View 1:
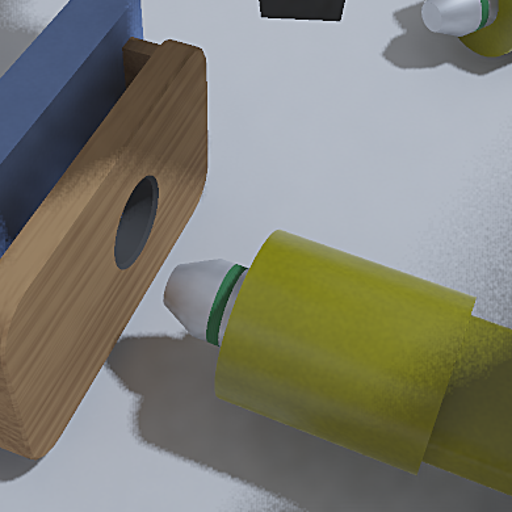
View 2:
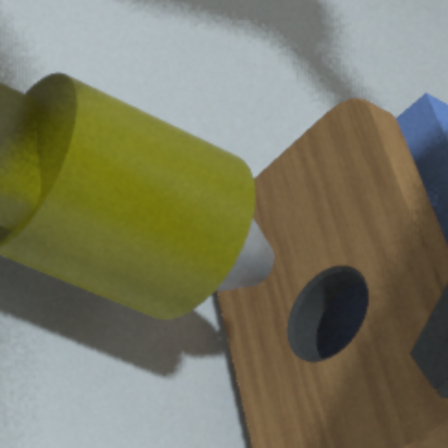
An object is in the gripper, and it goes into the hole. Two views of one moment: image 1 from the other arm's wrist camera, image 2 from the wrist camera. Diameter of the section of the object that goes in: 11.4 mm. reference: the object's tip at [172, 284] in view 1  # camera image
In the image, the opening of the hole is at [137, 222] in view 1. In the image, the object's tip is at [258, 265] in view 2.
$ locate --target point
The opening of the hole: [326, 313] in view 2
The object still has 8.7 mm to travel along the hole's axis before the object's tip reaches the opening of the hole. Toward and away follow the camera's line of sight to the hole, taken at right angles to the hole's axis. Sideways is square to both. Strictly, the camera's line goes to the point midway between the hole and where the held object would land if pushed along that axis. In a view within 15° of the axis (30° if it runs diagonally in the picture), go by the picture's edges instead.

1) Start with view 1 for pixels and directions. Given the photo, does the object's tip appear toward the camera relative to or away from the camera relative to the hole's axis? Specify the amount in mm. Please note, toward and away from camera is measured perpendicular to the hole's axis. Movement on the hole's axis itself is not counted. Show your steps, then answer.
View 1: tip at [172, 284], hole at [137, 222]
View 2: tip at [258, 265], hole at [326, 313]
Let g be the gap along the axis, d the offset away from view 1's camera, and s the offset downward in view 1
s ≈ 6.8 mm
In view 1 it looks 7.3 mm out along the axis: 0.94 g + 0.33 d - 0.01 s = 7.3
In view 2 it looks -2.3 mm across the axis (down is positive): 1.0 d = -2.3
Solving: g = 8.6 mm, d = -2.3 mm
=> toward, 2.3 mm

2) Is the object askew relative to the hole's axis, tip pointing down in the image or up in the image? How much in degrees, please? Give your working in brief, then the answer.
Tip at [172, 284]
30 mm back along its center line: [377, 359]
If it were straight, that would be at [379, 353]
The difference has a component of 6.4 px down in the image
At about 7.6 px/mm, that's 6.4 / 7.6 = 0.8 mm
Its back end leans asin(0.8 / 30) = 2° that way, so its tip points up in the image
=> up, 2 degrees

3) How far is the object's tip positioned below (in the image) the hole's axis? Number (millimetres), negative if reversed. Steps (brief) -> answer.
Tip at [172, 284], hole at [137, 222]
Gap along the axis ≈ 8.7 mm
Pushed straight in, it lands at [116, 266]
Its miss has a component of 47.8 px down in the image
Scale that way ≈ 7.06 px/mm
Offset = 47.8 / 7.06 = 6.8 mm
=> 6.8
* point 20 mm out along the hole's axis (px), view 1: [267, 264]
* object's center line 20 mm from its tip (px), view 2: [143, 215]
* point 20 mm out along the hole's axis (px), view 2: [214, 264]
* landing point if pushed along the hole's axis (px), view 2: [304, 286]
